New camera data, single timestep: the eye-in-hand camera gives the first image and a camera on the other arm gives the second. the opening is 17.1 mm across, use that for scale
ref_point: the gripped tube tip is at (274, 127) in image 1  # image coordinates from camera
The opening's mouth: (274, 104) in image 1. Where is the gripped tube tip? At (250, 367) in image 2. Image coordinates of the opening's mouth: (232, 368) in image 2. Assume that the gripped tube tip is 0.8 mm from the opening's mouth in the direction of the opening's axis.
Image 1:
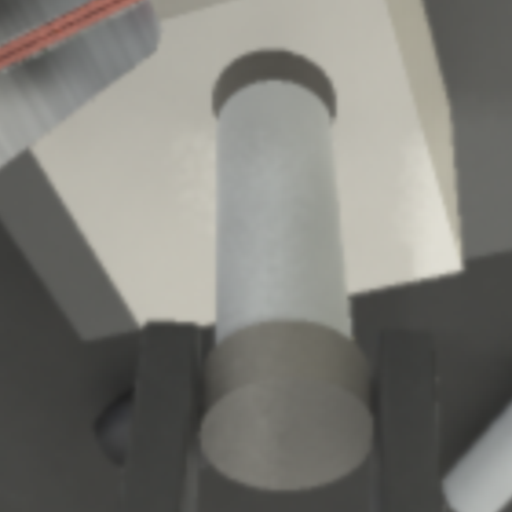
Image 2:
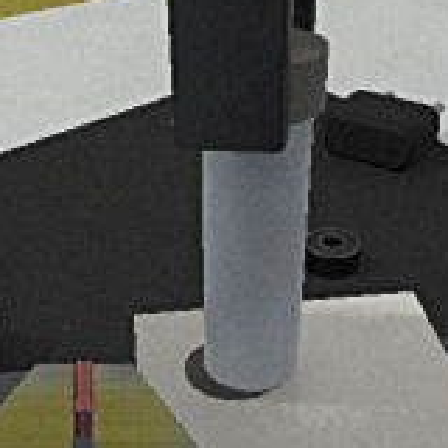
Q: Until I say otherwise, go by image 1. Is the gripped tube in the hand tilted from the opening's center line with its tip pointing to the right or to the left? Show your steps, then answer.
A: Tip at (274, 127)
50 mm back along its center line: (286, 399)
If it were straight, that would be at (256, 405)
The difference has a component of 28.9 px to the right
At about 8.88 px/mm, that's 28.9 / 8.88 = 3.3 mm
Its back end leans asin(3.3 / 50) = 4° that way, so its tip points to the left
Final answer: Left
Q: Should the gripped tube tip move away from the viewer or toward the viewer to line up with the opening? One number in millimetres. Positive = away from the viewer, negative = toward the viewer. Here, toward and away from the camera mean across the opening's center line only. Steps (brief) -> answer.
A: Image 1: tip at (274, 127), opening at (274, 104)
Image 2: tip at (250, 367), opening at (232, 368)
Let g be the gap along the axis, d the offset away from image 1's camera, and s the offset to the right in image 1
s ≈ 0.1 mm
In image 1 it looks 3.0 mm out along the axis: 0.59 g + 0.81 d = 3.0
In image 2 it looks 0.3 mm out along the axis: 0.77 g - 0.13 d + 0.62 s = 0.3
Solving: g = 0.8 mm, d = 3.1 mm
Final answer: -3.1
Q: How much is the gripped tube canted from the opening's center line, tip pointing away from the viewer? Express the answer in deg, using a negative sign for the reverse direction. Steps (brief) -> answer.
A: If it were straight, the gripped tube would be seen about 37° from end-on
It's seen about 36° from end-on
Its back end leans 37 - 36 = 1° toward the viewer, so its tip points away from the viewer
Final answer: +1
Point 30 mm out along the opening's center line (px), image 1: (264, 257)
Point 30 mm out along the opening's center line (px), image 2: (237, 220)
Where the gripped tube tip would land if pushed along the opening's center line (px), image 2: (250, 371)
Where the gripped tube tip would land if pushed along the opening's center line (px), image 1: (274, 124)
